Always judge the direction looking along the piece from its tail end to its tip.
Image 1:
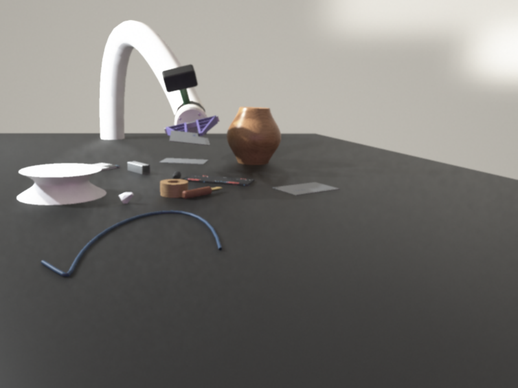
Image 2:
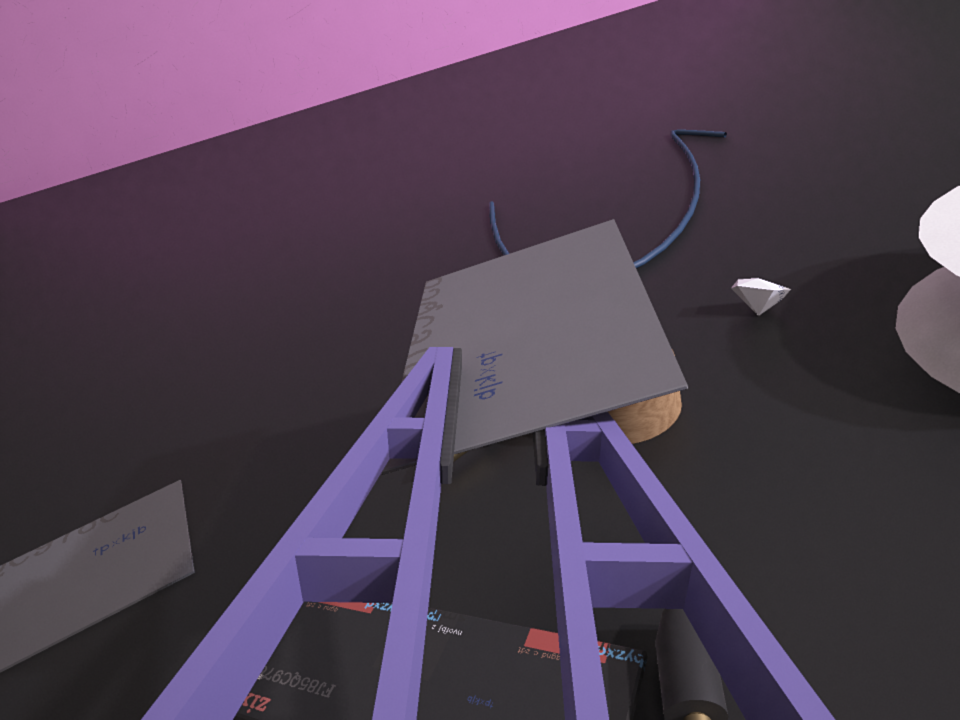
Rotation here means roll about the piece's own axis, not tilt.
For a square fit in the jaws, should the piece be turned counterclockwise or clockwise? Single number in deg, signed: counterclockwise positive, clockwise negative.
-20
